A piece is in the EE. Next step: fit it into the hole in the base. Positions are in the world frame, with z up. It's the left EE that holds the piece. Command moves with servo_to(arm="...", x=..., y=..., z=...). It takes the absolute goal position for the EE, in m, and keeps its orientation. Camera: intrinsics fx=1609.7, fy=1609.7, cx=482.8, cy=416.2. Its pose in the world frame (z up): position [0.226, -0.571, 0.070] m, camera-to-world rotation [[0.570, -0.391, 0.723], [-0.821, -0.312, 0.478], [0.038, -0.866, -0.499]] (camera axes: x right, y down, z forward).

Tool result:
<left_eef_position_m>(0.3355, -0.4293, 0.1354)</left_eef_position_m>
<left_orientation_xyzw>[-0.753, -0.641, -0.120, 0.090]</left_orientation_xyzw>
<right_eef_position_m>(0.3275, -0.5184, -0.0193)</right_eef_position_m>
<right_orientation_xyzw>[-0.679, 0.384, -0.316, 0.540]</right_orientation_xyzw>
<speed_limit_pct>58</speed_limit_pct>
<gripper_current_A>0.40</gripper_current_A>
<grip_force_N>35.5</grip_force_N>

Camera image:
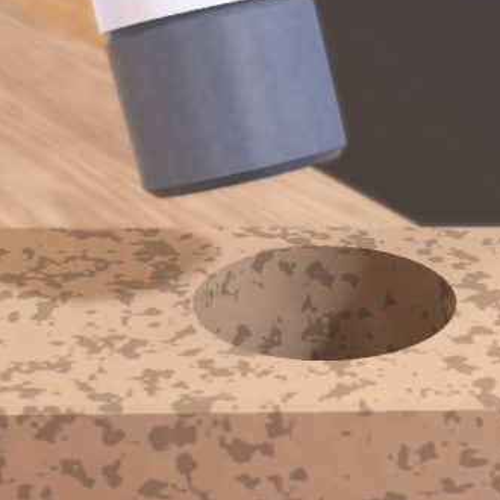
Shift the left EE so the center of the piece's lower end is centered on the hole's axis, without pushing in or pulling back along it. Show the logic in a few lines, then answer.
Now at (0.3355, -0.4293, 0.1354)
Move by (0.0026, -0.0067, 0.0000)
x: 0.3355 + 0.0026 = 0.3381
y: -0.4293 - 0.0067 = -0.4360
z: 0.1354 + 0.0000 = 0.1354
Answer: servo_to(arm="left", x=0.3381, y=-0.4360, z=0.1354)
